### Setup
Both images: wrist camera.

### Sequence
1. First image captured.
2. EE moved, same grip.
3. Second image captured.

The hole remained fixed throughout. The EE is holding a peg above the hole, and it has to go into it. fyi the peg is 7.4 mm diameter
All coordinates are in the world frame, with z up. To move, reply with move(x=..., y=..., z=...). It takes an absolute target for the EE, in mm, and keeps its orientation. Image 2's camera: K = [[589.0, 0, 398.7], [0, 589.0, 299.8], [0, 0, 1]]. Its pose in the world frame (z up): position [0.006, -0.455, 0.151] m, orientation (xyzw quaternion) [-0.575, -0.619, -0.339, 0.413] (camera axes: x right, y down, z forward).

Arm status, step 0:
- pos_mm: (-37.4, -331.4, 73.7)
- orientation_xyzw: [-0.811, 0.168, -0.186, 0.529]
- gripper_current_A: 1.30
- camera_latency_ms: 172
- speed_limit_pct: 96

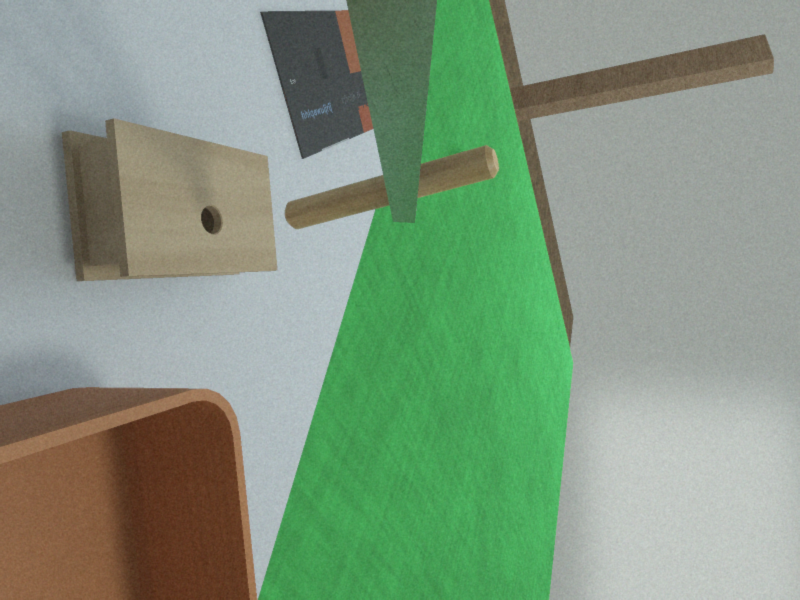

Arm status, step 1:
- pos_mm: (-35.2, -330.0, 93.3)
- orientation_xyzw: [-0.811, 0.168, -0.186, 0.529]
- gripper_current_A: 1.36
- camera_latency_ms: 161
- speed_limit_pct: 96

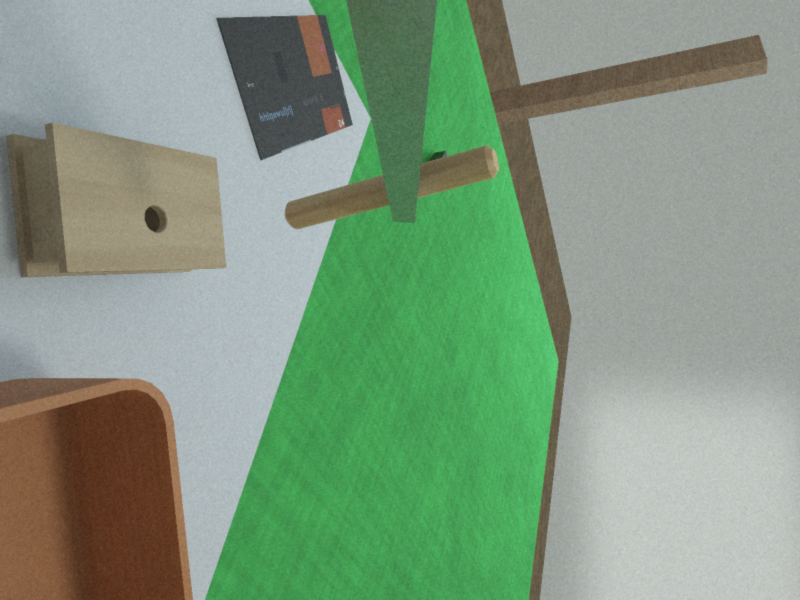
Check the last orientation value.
[-0.811, 0.168, -0.186, 0.529]
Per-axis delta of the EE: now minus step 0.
(2.2, 1.4, 19.6)
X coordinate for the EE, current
-35.2
